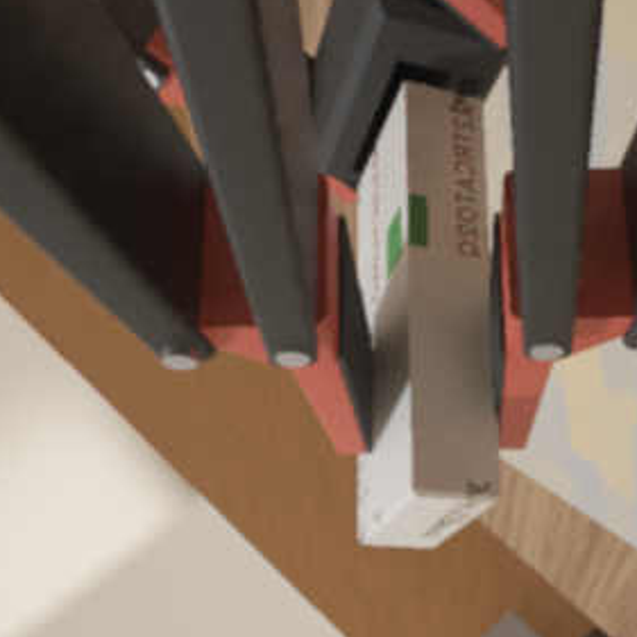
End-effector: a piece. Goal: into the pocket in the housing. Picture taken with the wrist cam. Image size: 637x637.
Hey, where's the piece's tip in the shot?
(416, 142)

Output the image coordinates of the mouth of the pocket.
(411, 128)

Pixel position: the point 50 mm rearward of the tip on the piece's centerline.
(421, 368)

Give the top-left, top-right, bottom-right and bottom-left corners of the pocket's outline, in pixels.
(397, 59), (481, 80), (423, 185), (350, 170)

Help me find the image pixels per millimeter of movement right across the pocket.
4.9

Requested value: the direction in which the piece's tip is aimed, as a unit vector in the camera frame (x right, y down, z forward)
[-0.04, -0.96, 0.29]

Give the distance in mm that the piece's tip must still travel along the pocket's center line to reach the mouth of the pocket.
3.2 mm

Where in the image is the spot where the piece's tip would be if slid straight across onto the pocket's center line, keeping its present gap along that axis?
(411, 142)

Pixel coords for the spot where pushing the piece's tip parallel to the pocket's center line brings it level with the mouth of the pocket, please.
(416, 129)

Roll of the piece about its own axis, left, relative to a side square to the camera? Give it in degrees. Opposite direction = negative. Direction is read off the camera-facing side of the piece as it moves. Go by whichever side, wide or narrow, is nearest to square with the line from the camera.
-19

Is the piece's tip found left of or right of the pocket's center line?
right

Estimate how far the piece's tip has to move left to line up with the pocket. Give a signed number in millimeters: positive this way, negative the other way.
+1.0

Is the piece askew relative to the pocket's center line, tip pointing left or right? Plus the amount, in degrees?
0 degrees

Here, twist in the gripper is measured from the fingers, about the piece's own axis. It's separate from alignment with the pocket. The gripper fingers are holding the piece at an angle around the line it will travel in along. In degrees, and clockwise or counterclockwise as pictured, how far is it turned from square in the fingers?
21 degrees, clockwise

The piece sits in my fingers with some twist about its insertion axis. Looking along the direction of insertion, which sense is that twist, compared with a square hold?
Clockwise
